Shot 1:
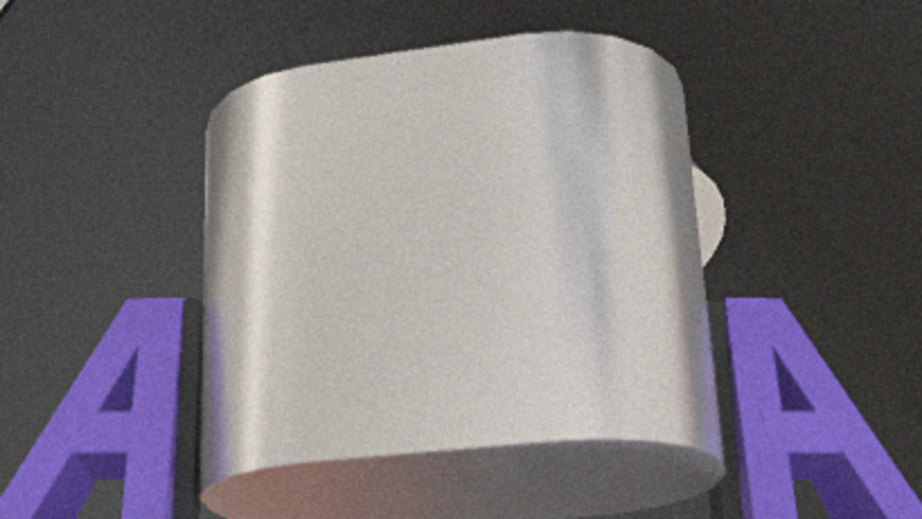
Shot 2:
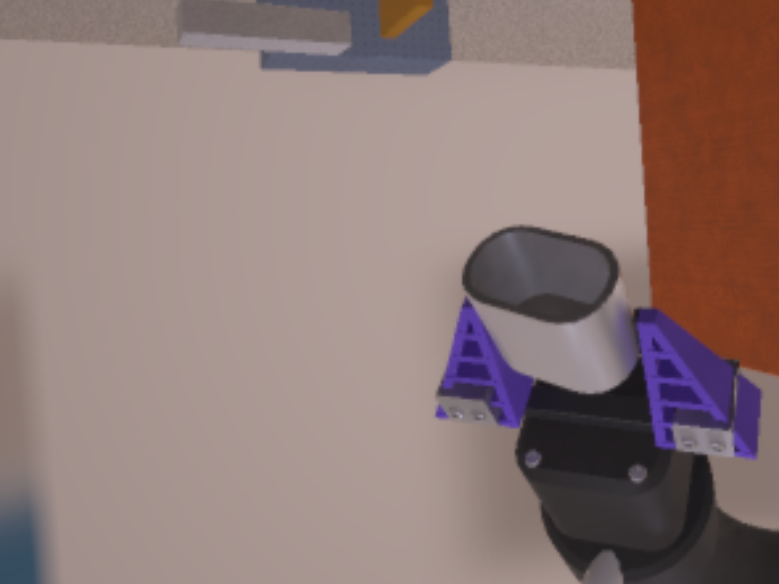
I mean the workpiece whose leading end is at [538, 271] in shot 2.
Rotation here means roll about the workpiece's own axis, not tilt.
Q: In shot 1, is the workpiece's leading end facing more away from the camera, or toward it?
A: Away

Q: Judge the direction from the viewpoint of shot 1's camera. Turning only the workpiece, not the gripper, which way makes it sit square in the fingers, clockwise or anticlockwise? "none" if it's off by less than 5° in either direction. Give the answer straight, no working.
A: Clockwise
